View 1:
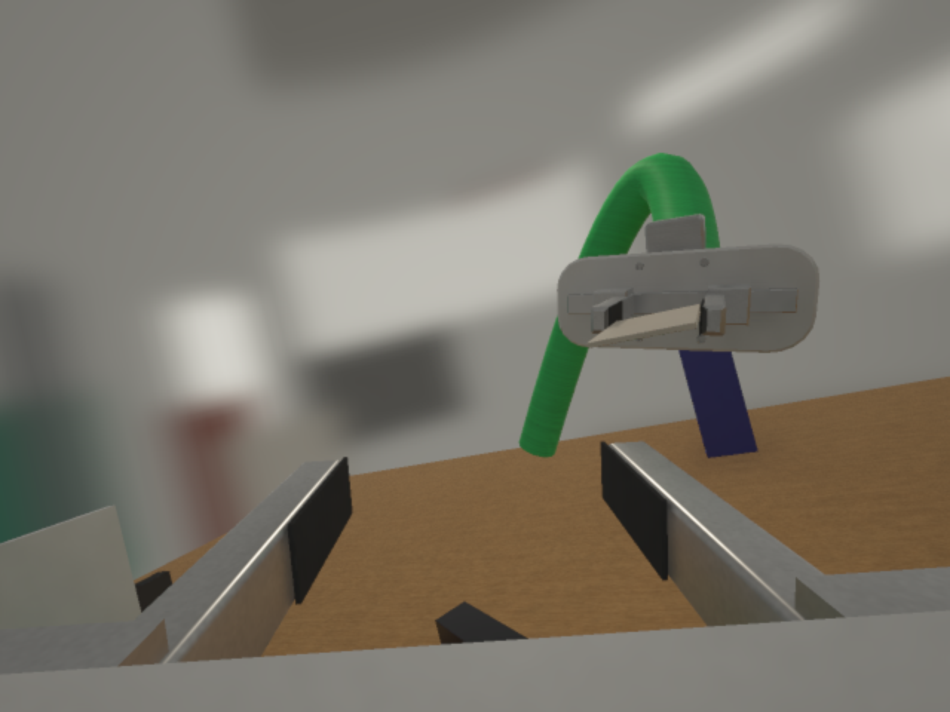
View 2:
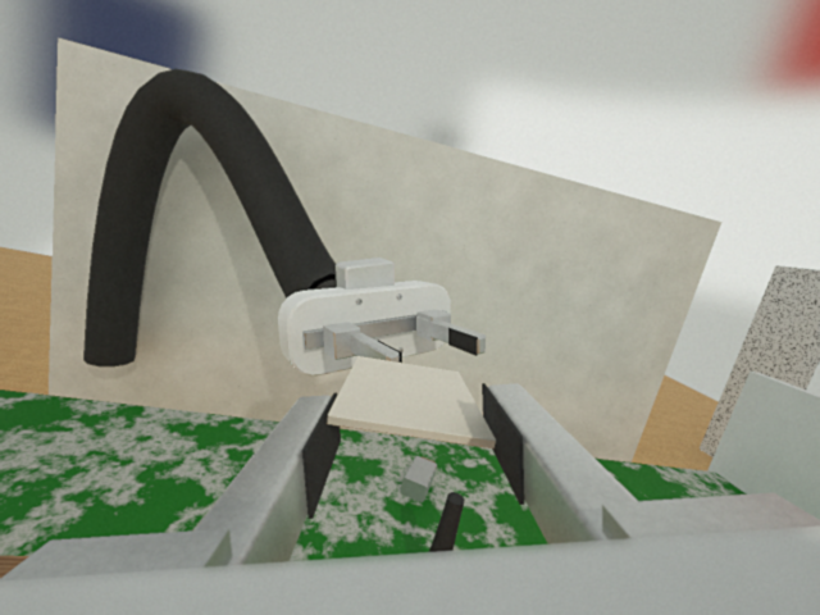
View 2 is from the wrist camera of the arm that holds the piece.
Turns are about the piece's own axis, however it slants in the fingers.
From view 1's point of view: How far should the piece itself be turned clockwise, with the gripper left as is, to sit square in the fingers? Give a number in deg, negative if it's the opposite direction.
13
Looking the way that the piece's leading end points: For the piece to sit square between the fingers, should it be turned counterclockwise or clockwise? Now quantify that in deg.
Counterclockwise, 13 degrees
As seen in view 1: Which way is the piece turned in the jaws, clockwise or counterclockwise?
Counterclockwise
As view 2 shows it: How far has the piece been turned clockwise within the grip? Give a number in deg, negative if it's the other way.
13
